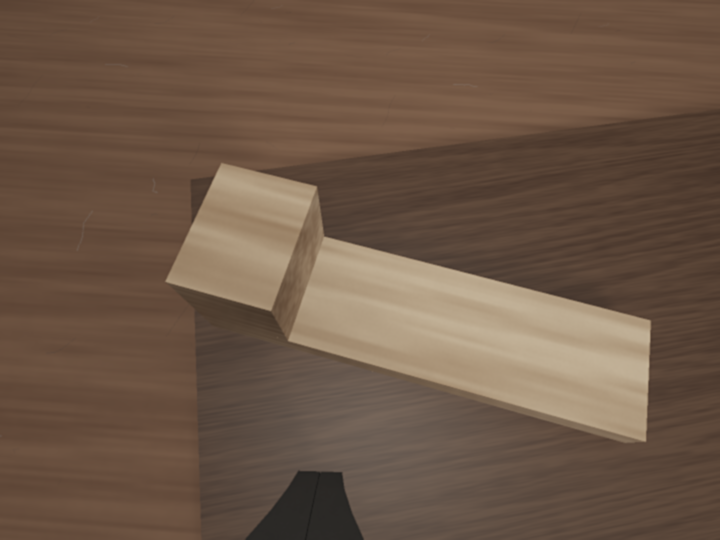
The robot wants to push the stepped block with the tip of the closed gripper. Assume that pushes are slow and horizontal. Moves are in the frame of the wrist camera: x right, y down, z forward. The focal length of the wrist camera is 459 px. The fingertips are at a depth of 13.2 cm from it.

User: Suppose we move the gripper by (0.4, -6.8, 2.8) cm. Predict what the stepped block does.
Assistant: It slides, and turns clockwise by about 25° (seen from above).

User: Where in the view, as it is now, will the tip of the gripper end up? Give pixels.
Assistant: (339, 252)

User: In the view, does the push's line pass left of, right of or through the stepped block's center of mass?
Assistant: Left of it
